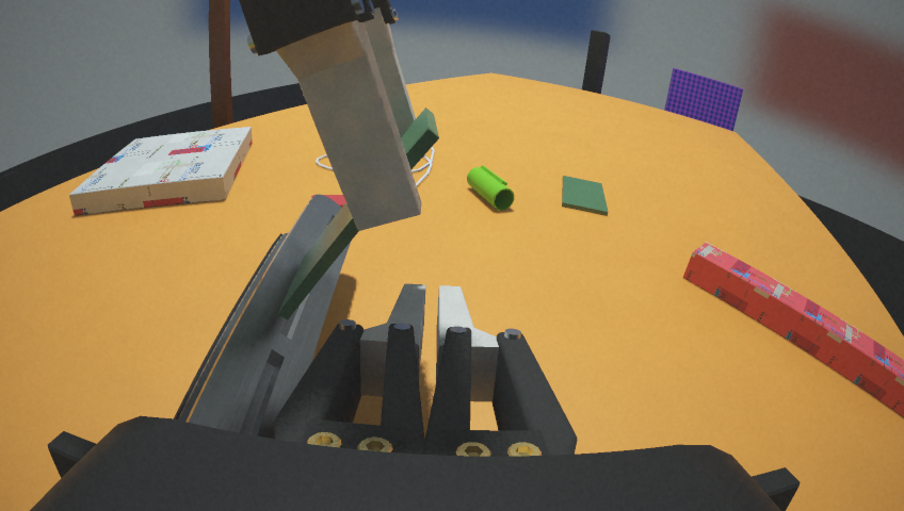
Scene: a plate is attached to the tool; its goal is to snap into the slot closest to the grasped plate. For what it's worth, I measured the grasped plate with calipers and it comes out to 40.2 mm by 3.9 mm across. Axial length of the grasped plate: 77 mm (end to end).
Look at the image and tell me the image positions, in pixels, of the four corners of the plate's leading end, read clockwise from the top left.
(303, 256), (311, 262), (287, 320), (277, 314)

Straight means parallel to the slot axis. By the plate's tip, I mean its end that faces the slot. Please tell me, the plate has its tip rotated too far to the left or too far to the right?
Too far to the right.

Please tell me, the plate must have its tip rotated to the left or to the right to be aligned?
To the left.

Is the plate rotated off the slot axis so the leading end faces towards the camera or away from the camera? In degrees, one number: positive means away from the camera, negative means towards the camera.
-3

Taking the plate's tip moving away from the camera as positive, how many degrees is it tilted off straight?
-3°

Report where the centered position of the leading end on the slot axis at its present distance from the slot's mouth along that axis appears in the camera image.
(304, 293)

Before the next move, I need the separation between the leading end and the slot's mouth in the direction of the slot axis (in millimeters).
4 mm

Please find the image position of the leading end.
(296, 285)

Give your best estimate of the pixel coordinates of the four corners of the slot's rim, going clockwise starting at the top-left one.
(308, 266), (317, 273), (291, 339), (279, 331)

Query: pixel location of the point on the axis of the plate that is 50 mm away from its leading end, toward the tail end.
(377, 183)

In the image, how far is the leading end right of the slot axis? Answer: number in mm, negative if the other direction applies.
-4

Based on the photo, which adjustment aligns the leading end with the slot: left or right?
Right

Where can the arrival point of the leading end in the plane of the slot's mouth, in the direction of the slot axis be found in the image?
(291, 291)

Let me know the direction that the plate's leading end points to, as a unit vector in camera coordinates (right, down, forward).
[-0.66, 0.68, 0.31]

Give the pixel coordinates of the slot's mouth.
(300, 299)
